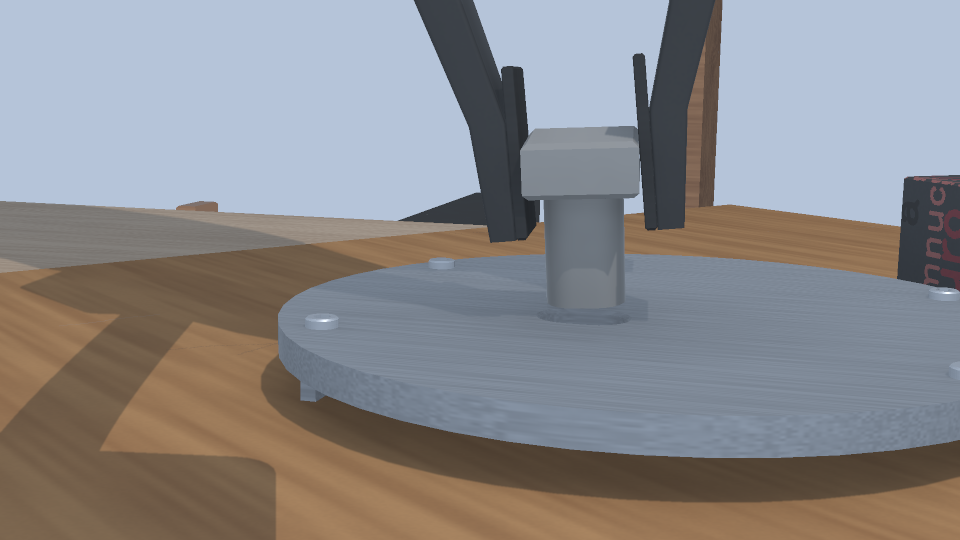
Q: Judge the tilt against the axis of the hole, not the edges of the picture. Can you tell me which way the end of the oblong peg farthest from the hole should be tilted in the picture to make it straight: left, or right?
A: Right
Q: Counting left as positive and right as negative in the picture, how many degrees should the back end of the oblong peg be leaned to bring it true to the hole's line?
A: -3°
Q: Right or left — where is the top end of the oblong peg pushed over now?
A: It is pushed over to the left.
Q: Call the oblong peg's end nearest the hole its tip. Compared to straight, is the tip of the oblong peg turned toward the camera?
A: No
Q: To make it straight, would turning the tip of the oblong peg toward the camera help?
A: Yes
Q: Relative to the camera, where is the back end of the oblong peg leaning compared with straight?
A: Toward the camera
